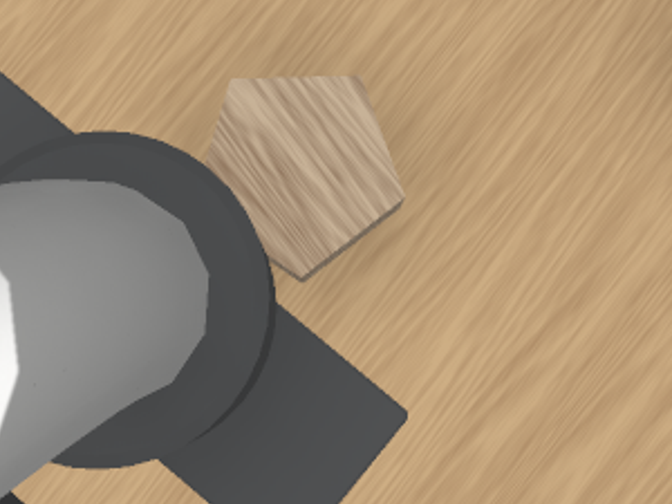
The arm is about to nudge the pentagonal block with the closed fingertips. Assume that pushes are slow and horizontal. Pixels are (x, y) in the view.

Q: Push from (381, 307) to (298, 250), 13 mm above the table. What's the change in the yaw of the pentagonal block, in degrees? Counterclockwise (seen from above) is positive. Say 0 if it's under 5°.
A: -30
